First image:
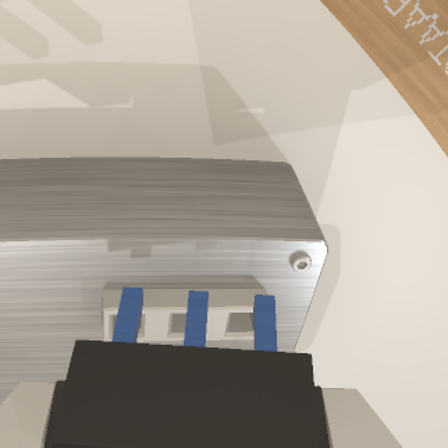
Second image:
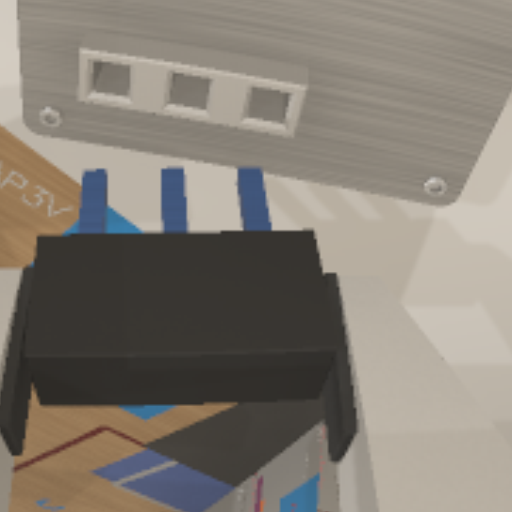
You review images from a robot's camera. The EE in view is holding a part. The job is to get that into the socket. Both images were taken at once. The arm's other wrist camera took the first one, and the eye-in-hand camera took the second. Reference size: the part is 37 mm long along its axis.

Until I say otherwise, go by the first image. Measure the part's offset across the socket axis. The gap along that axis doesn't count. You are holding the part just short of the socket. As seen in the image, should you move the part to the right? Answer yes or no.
No
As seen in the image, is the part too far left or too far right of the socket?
Too far right
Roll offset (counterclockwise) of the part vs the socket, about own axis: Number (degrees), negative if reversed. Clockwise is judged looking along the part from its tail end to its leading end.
5
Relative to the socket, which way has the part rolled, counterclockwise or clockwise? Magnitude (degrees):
5° counterclockwise
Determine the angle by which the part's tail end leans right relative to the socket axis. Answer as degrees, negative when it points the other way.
-10
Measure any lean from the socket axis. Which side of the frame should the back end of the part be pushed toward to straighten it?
Right
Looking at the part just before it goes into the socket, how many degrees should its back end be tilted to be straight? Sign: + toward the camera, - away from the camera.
-2°
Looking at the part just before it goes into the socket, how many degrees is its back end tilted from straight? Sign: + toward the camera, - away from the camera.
+2°
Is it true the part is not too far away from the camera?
Yes
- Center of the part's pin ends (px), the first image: (198, 298)
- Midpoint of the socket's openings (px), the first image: (186, 325)
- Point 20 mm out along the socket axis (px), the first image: (198, 406)
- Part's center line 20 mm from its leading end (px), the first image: (191, 384)
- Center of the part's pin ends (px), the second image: (172, 176)
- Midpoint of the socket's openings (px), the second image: (188, 94)
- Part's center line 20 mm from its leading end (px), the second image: (176, 276)
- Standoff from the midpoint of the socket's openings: 5 mm
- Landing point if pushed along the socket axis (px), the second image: (177, 156)
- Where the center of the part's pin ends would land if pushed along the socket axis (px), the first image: (195, 279)
